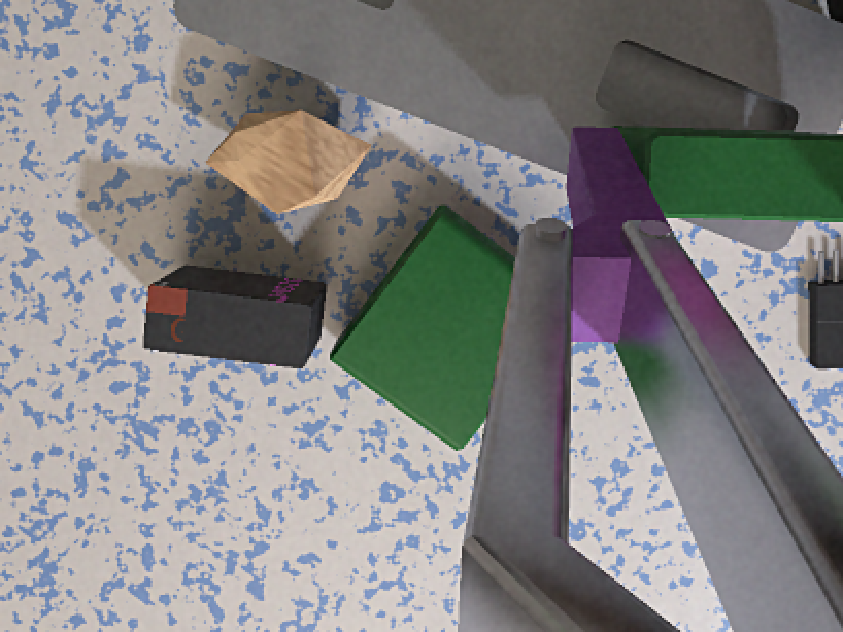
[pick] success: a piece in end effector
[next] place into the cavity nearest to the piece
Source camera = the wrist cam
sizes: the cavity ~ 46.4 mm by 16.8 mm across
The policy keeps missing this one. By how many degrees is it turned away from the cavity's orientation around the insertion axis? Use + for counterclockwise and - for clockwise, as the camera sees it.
20°

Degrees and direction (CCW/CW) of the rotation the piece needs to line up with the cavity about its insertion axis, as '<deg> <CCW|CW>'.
20 CW

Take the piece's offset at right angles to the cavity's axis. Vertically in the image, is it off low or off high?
Low

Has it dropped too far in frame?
Yes

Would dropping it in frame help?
No
